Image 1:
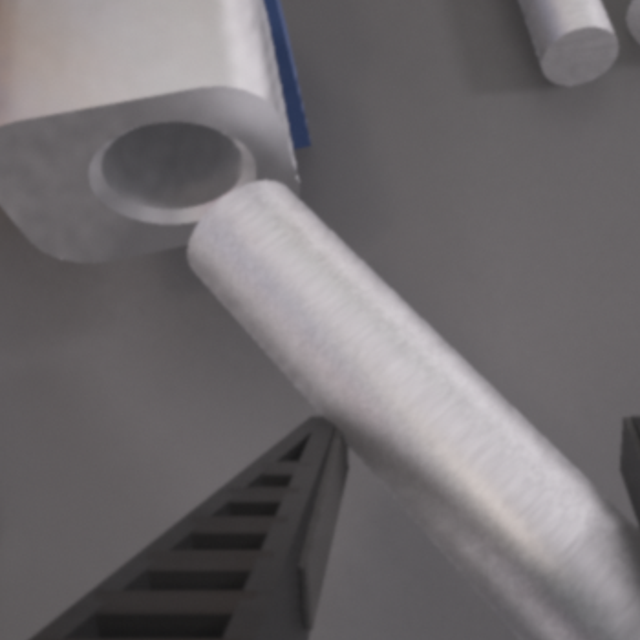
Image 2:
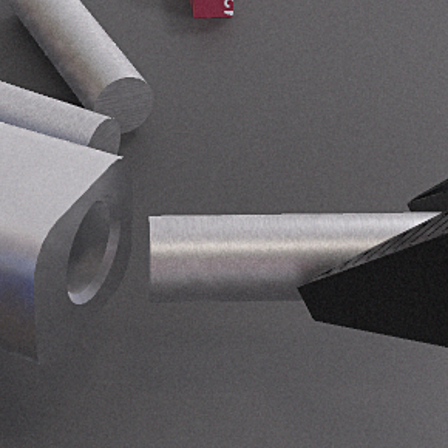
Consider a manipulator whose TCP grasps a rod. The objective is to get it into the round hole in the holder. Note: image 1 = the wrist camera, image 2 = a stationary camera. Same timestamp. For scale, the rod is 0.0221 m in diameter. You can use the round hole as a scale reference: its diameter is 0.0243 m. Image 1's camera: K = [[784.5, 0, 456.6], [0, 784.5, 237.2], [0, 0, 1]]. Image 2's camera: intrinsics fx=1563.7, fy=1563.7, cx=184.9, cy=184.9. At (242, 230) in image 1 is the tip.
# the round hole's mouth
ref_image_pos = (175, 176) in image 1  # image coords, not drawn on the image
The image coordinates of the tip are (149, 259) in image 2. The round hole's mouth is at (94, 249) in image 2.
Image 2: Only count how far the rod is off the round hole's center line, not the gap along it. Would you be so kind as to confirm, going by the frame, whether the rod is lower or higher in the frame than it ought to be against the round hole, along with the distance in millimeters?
Higher, 2 mm

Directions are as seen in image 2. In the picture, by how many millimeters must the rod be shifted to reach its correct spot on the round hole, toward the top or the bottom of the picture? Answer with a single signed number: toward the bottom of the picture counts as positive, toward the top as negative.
+2 mm

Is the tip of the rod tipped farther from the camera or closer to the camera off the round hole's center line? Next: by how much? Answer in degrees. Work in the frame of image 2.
Closer, 23°

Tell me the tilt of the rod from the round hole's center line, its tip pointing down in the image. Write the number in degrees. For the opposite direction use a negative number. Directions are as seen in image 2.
18

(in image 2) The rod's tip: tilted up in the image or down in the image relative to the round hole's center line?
Down

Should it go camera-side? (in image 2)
Yes.

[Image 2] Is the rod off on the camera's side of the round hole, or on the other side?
the other side

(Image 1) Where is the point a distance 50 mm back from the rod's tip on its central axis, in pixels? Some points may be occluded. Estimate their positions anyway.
(429, 426)

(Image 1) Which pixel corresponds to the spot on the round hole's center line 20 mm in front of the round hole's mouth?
(183, 269)

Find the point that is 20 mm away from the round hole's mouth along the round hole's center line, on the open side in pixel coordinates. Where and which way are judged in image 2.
(166, 272)

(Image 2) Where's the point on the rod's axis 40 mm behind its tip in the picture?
(306, 257)

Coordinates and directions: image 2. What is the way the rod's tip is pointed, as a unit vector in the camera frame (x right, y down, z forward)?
[-1.00, 0.01, -0.05]

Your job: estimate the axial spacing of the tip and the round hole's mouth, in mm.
11 mm

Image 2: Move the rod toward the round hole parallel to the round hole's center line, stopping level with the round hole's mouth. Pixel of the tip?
(112, 248)

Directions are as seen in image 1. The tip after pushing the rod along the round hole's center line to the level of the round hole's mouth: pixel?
(236, 185)

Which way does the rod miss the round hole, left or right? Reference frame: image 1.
right
